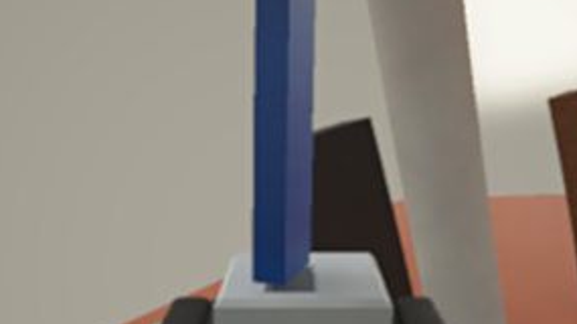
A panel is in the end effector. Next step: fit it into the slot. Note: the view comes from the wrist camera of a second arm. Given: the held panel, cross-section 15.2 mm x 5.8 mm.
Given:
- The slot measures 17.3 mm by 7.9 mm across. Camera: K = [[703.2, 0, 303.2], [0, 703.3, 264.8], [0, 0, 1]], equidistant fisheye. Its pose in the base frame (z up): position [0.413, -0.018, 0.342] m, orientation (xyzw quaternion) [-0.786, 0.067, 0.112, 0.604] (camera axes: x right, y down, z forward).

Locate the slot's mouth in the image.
(291, 277)
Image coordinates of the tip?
(282, 272)
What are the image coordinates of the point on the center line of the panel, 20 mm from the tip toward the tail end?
(284, 160)
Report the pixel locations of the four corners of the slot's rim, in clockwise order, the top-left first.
(271, 264), (313, 264), (314, 291), (267, 291)
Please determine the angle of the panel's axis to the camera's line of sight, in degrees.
74
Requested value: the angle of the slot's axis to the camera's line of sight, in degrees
74
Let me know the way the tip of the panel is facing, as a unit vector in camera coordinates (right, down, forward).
[-0.02, 0.96, 0.26]
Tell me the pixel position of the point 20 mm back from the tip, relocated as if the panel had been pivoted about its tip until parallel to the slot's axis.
(281, 160)
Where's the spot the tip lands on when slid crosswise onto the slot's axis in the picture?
(291, 270)
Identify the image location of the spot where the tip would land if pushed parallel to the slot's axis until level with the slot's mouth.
(282, 279)
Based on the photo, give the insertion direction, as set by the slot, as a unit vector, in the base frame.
[-0.26, 0.00, -0.97]
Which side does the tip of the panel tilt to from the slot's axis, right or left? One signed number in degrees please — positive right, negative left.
-1
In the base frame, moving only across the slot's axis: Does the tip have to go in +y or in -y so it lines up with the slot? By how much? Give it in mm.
1.5 mm +y
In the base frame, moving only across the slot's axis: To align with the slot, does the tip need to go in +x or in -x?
+x
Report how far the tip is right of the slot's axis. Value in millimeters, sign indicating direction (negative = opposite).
-1.6
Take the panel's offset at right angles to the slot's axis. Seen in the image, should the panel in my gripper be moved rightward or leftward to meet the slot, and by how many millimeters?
Rightward, 1.6 mm
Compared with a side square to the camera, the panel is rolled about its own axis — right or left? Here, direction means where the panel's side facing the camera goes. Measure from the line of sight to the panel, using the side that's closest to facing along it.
left
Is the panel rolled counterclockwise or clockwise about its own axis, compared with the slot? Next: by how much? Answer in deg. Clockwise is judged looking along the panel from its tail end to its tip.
16° clockwise
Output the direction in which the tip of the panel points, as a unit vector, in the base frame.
[-0.28, 0.00, -0.96]
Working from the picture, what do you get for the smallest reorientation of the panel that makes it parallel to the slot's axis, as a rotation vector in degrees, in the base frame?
[0, -1, 0]
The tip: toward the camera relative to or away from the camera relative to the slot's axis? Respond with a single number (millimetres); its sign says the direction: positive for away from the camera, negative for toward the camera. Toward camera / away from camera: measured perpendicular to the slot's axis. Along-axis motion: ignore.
-1.4
